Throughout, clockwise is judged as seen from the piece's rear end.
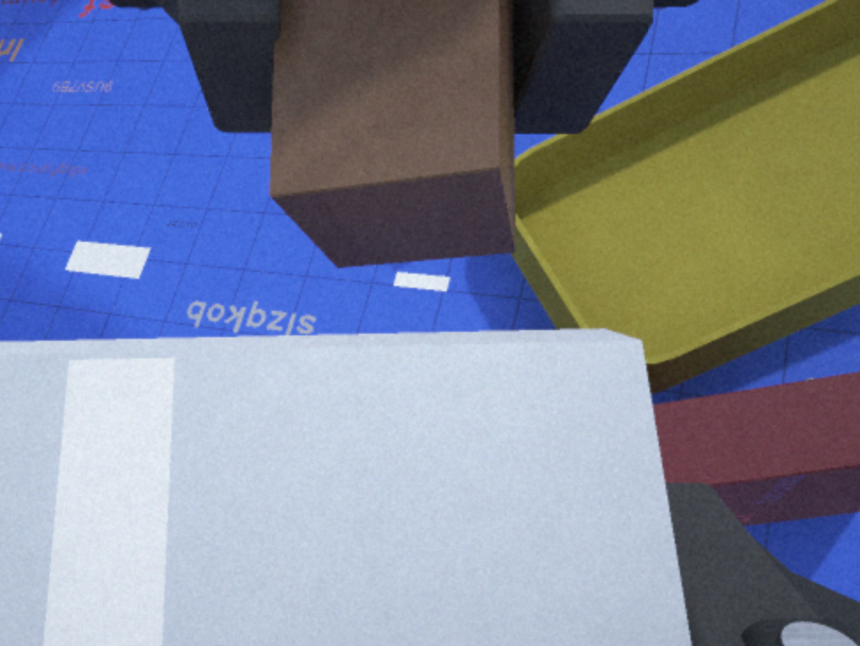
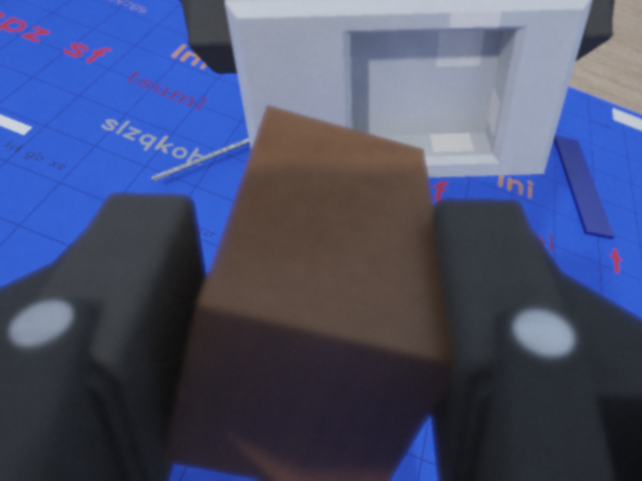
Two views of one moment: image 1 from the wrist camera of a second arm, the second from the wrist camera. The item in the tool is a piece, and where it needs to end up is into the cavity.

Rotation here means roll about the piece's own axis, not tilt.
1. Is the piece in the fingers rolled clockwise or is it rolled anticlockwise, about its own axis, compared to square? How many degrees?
Clockwise, 17 degrees
